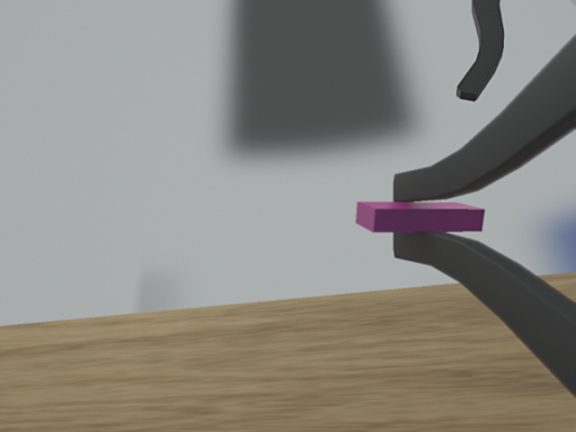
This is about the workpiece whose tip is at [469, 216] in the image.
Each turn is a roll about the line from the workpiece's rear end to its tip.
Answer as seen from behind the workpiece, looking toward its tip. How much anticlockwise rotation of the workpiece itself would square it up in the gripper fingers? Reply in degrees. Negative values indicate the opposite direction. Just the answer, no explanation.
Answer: +11
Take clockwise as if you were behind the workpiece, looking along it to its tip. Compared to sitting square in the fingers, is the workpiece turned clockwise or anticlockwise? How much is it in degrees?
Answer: Clockwise, 11 deg
